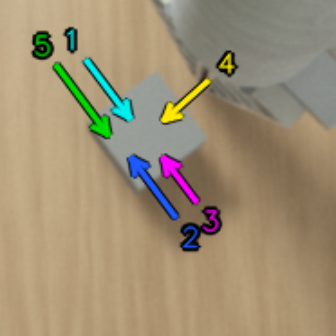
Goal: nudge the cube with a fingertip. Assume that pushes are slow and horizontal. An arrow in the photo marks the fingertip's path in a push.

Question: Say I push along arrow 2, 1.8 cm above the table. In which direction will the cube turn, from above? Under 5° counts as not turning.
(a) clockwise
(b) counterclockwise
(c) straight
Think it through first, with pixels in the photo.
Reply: The push goes from (175, 216) to (132, 158).
In the photo, it goes mostly up.
The center of mass is at (145, 134).
The push's line passes left of the center of mass.
Pushing up, left of the center of mass, turns it clockwise.
Answer: a
